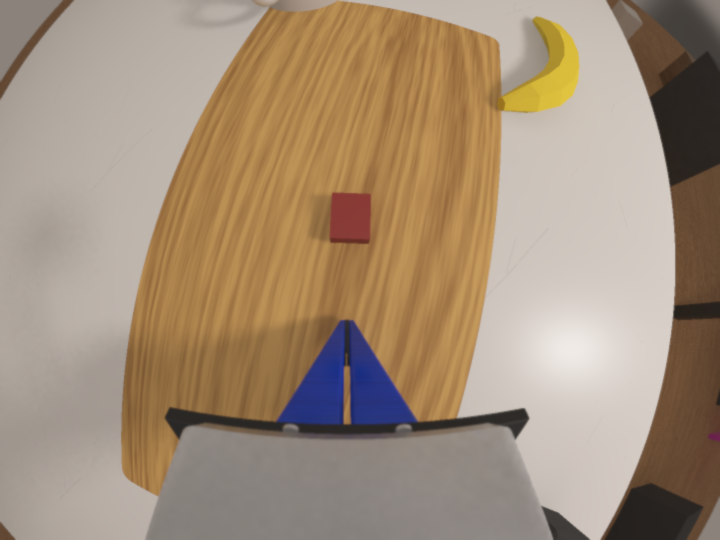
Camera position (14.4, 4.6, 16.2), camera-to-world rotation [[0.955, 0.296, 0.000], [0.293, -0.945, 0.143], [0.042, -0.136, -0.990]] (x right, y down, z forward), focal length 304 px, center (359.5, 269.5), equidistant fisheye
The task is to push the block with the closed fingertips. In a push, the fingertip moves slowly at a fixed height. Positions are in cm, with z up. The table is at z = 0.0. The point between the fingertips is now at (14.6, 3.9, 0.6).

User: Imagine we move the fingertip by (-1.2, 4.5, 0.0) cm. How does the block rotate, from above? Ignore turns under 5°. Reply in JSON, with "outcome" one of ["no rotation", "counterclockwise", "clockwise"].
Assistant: {"outcome": "no rotation"}
